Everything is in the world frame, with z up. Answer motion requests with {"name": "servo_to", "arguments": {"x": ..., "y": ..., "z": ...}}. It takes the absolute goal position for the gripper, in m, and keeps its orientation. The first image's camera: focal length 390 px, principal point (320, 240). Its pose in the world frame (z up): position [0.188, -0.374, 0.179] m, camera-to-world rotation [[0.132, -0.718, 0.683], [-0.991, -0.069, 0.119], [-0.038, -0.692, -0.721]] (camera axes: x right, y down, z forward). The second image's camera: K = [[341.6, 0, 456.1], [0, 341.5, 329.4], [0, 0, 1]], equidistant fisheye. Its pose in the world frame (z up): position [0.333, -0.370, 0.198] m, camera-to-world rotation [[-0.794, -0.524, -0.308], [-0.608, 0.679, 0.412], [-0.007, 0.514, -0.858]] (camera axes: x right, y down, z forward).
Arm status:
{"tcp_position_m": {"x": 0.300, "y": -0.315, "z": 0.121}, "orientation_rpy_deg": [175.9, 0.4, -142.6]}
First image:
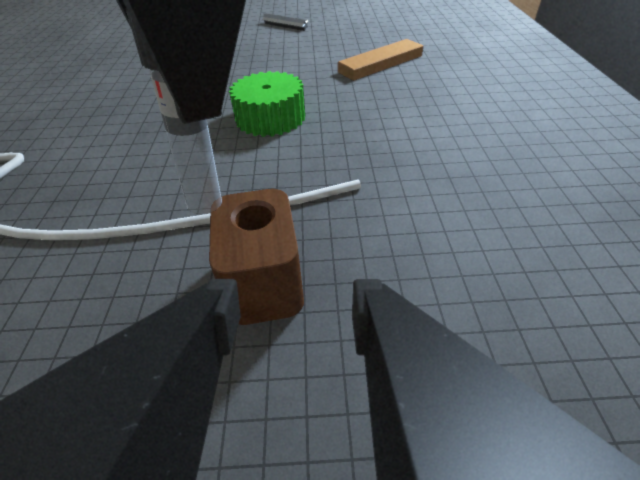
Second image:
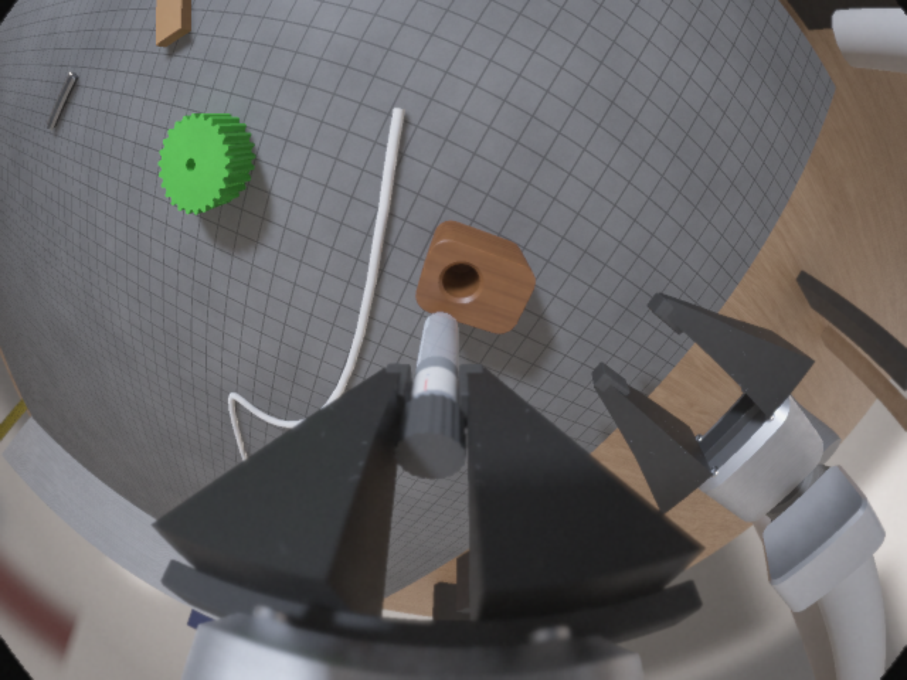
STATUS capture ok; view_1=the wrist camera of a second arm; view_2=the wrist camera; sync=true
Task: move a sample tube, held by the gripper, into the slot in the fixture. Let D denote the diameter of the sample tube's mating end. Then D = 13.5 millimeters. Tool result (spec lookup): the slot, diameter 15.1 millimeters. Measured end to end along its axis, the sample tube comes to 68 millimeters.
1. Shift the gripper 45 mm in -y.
{"name": "servo_to", "arguments": {"x": 0.300, "y": -0.360, "z": 0.121}}

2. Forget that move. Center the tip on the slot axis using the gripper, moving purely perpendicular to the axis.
{"name": "servo_to", "arguments": {"x": 0.303, "y": -0.333, "z": 0.121}}
